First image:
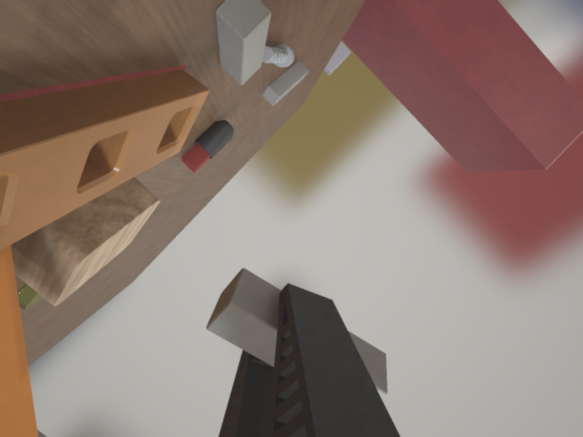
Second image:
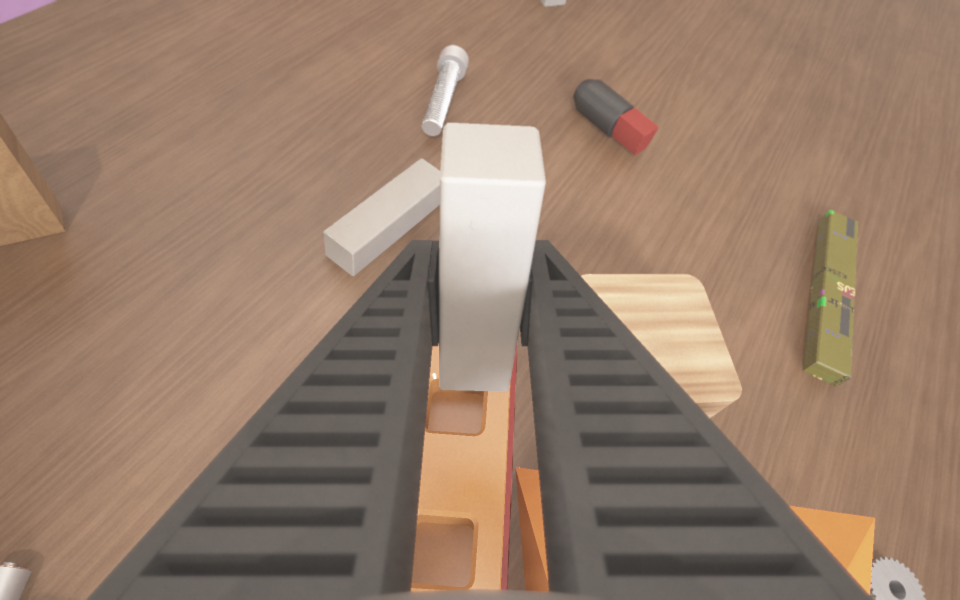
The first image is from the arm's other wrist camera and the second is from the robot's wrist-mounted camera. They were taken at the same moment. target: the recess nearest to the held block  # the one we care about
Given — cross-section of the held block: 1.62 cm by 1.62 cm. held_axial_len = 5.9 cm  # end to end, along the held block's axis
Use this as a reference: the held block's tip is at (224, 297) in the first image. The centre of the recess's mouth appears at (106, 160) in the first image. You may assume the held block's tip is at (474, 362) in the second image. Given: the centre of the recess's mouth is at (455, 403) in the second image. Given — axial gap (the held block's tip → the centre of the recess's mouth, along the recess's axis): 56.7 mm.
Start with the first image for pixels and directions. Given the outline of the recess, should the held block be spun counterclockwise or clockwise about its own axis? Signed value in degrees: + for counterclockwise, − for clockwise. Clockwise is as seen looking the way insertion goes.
-4

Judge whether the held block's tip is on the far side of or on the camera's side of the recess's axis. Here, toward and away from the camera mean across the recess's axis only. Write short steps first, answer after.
The first image: leading end at (224, 297), recess at (106, 160)
The second image: leading end at (474, 362), recess at (455, 403)
Let g be the gap along the axis, d the offset away from the first image's camera, and s the offset downward in the first image
s ≈ 14.0 mm
In the first image it looks 50.3 mm out along the axis: 0.92 g + 0.38 d - 0.02 s = 50.3
In the second image it looks 5.2 mm across the axis (right is positive): 0.77 d + 0.64 s = 5.2
Solving: g = 57.0 mm, d = -4.9 mm
So: Camera's side

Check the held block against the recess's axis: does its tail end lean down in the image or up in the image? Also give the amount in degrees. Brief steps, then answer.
Leading end at (224, 297)
10 mm back along its center line: (251, 312)
If it were straight, that would be at (250, 315)
The difference has a component of 2.2 px up in the image
At about 3.27 px/mm, that's 2.2 / 3.27 = 0.7 mm
Its tail end leans asin(0.7 / 10) = 4° that way, so its leading end points down in the image
So: Up, 4°

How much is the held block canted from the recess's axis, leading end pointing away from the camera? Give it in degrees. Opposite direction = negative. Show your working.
If it were straight, the held block would be seen about 91° from end-on
It's seen about 99° from end-on
Its tail end leans 99 - 91 = 8° away from the camera, so its leading end points towards the camera
So: -8
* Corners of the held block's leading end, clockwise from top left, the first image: (242, 267), (227, 302), (205, 327), (221, 292)
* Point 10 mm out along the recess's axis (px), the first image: (132, 178)
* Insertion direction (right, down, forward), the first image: [-0.81, -0.58, -0.05]
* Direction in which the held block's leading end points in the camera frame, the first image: [-0.82, -0.54, -0.19]
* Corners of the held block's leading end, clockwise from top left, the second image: (443, 336), (504, 338), (506, 390), (441, 389)
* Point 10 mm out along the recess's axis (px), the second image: (454, 391)
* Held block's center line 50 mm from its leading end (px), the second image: (488, 195)
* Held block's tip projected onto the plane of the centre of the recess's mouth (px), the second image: (474, 442)
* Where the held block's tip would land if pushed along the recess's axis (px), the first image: (71, 191)

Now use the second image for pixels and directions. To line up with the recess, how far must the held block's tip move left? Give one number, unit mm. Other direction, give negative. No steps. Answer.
5.7
